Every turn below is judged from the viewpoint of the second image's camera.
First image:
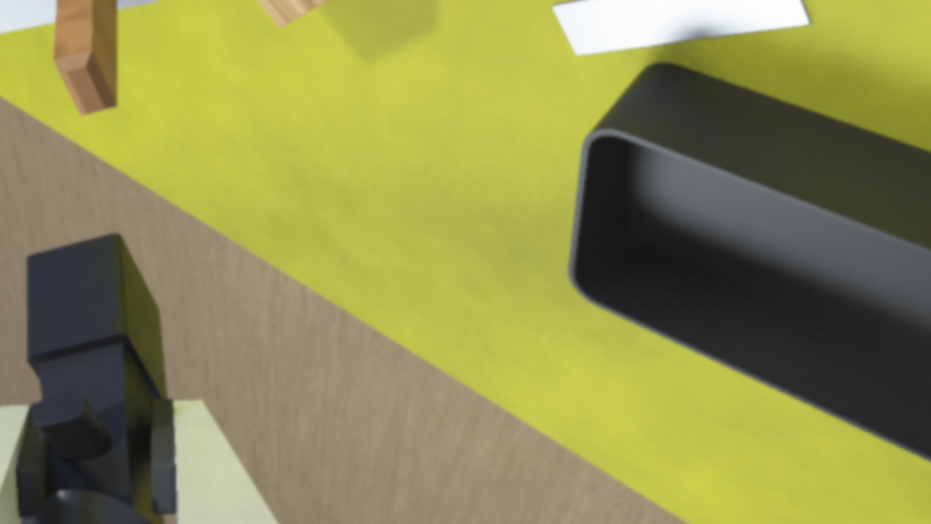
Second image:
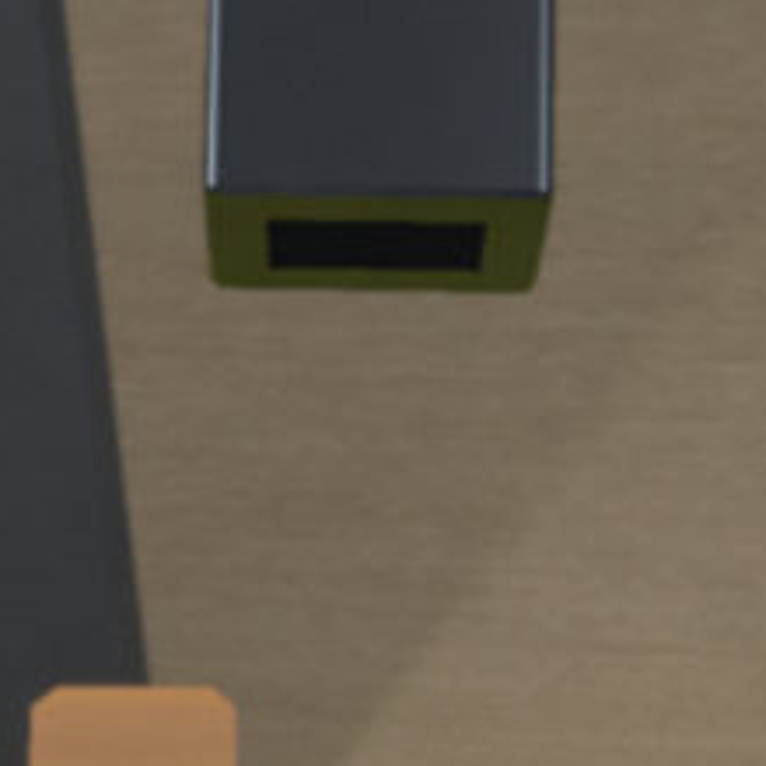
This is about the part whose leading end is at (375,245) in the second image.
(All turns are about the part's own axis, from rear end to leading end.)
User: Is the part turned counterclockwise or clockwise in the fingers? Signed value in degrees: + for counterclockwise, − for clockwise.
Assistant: -16

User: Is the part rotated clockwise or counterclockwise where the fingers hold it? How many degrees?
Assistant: 16 degrees clockwise
